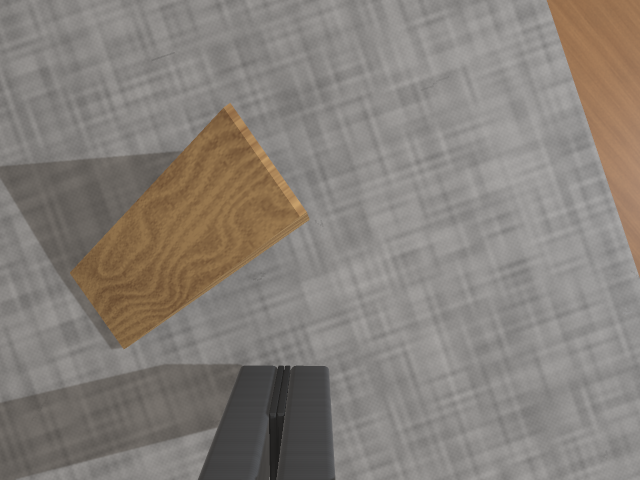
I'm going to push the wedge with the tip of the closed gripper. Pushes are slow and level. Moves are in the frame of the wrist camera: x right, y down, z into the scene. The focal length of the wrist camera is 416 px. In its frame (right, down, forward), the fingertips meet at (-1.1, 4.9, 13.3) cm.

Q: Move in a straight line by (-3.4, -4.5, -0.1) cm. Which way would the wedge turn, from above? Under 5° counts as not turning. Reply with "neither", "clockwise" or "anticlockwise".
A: clockwise

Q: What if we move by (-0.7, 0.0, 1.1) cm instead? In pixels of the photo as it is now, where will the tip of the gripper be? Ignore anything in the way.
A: (267, 382)

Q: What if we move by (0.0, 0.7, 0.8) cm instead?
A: (286, 405)

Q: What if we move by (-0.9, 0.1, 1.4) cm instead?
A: (263, 382)
